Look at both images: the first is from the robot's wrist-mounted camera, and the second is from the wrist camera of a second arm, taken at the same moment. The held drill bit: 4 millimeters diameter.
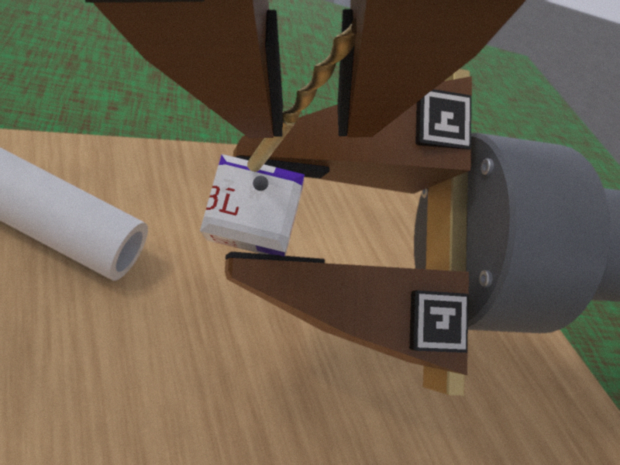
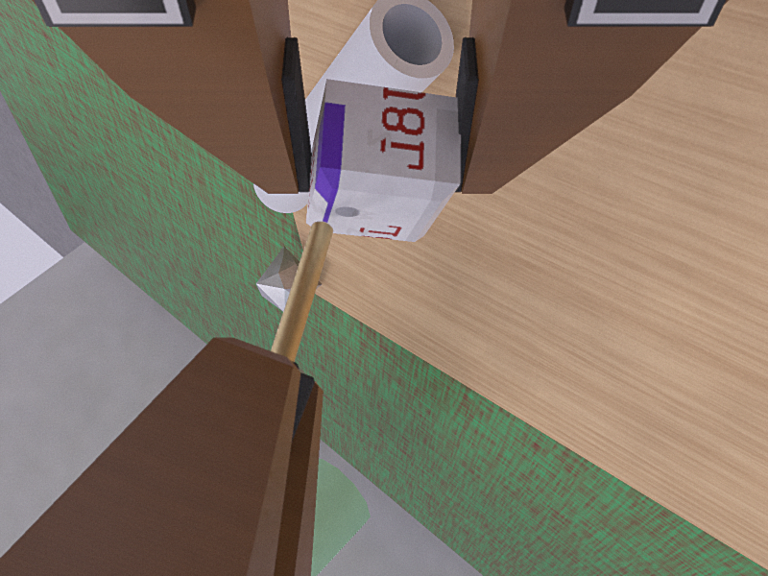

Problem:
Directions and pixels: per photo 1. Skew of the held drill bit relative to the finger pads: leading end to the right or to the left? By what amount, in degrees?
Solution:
22 degrees left
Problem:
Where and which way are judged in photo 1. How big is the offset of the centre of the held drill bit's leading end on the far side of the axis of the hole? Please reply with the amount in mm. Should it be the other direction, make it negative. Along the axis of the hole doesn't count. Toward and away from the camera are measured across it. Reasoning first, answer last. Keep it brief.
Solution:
Photo 1: leading end at [253, 165], hole at [260, 183]
Photo 2: leading end at [322, 227], hole at [347, 212]
Let g be the gap along the axis, d the offset away from photo 1's camera, and s the offset to the right in photo 1
s ≈ -1.2 mm
In photo 1 it looks 5.1 mm out along the axis: 0.26 g + 0.97 d + 0.01 s = 5.1
In photo 2 it looks 3.0 mm out along the axis: 0.92 g + 0.11 d - 0.37 s = 3.0
Solving: g = 2.2 mm, d = 4.7 mm
So: 4.7
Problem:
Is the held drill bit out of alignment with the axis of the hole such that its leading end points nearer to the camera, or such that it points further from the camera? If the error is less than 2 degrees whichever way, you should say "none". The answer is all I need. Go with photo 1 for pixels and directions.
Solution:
Nearer
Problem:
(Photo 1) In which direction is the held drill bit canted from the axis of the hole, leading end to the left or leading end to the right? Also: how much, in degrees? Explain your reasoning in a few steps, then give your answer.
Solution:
Leading end at [253, 165]
50 mm back along its center line: [323, 70]
If it were straight, that would be at [241, 92]
The difference has a component of 85.1 px to the right
At about 4.96 px/mm, that's 85.1 / 4.96 = 17.2 mm
Its rear end leans asin(17.2 / 50) = 20° that way, so its leading end points to the left
So: 20 degrees left
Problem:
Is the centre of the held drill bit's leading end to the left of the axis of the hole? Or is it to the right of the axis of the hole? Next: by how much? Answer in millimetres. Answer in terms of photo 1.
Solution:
1.2 mm left
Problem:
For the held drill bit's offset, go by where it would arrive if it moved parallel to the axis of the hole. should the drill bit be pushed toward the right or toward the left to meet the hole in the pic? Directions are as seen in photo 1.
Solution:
toward the right
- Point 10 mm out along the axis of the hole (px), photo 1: [259, 173]
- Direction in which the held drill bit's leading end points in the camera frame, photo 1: [-0.37, 0.29, 0.88]
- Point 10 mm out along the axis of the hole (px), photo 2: [344, 265]
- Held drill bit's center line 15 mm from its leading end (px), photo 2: [301, 294]
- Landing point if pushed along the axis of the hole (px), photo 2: [323, 215]
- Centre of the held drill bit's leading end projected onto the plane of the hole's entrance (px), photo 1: [254, 168]
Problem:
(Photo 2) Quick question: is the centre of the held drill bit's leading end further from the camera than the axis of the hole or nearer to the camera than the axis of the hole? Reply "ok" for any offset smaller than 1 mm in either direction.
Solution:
Further
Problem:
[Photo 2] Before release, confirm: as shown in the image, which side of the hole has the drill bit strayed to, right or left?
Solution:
Left
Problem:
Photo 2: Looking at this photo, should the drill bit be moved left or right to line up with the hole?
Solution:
It should be moved right.
